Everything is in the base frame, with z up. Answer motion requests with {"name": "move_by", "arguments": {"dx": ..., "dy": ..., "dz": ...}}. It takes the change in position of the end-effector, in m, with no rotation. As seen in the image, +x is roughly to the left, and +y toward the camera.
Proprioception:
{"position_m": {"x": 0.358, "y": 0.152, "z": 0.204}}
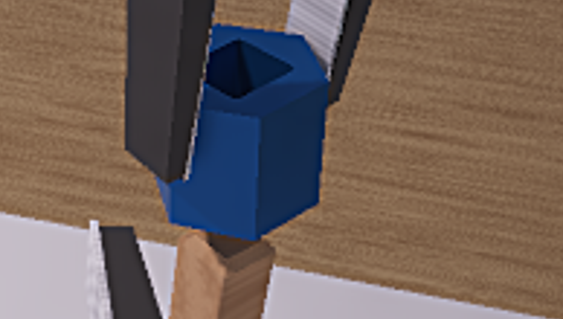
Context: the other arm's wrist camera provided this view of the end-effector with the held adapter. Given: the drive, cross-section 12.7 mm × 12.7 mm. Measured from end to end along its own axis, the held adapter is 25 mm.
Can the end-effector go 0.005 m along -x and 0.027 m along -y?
{"name": "move_by", "arguments": {"dx": -0.005, "dy": -0.027, "dz": 0.000}}
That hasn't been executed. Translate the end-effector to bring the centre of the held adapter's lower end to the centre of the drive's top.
{"name": "move_by", "arguments": {"dx": 0.000, "dy": 0.002, "dz": -0.009}}
